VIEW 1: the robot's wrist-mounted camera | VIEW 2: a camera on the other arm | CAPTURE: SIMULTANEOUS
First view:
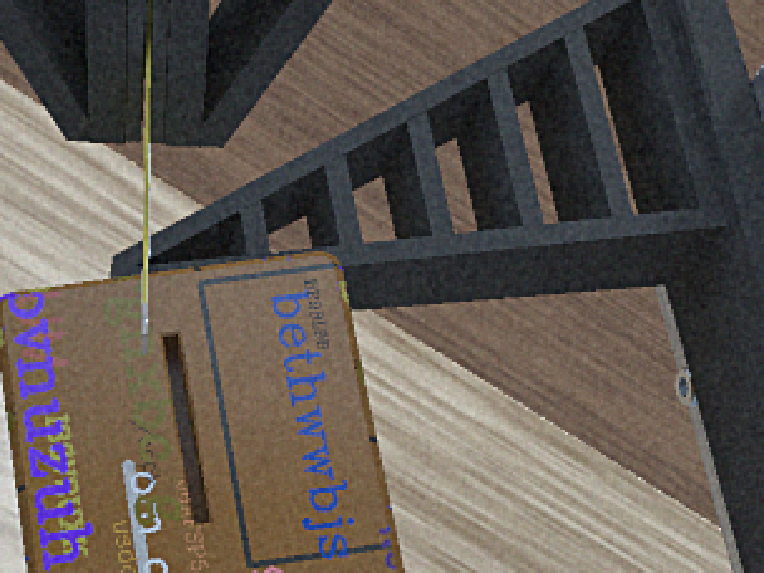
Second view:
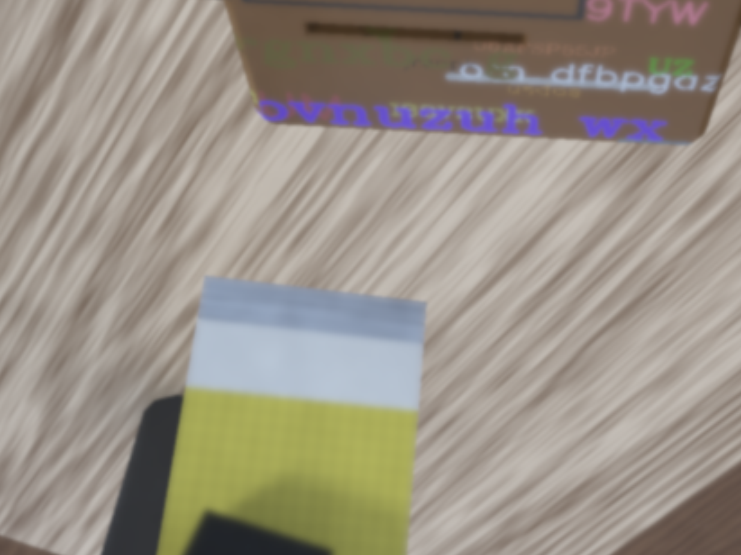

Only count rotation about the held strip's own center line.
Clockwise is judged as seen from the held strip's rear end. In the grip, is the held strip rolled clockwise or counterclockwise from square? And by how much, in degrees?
2° counterclockwise

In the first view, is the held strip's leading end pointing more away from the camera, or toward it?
away

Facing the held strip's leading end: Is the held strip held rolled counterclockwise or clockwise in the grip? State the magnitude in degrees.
2° clockwise
